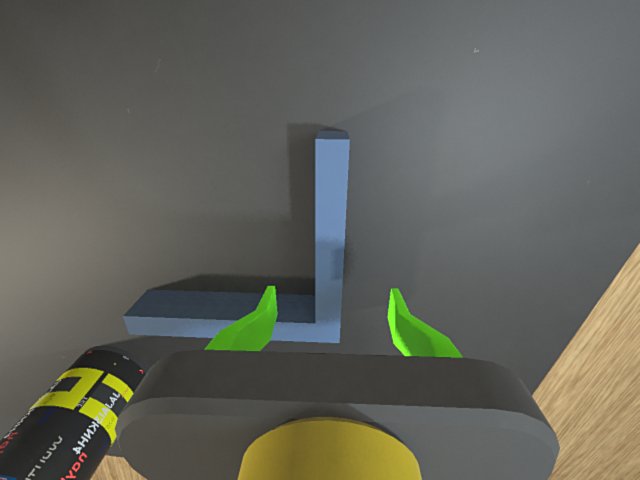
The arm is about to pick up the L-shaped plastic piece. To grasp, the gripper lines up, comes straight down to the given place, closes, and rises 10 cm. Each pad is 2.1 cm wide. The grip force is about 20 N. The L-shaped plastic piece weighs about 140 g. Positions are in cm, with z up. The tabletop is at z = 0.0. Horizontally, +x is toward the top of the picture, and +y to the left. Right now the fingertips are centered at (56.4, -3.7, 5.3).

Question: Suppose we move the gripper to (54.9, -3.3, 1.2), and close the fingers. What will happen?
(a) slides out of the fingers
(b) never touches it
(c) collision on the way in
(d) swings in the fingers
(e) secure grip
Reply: e

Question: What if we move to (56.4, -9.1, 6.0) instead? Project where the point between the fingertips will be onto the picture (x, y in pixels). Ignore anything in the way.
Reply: (431, 313)

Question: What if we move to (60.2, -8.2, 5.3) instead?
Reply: (420, 244)
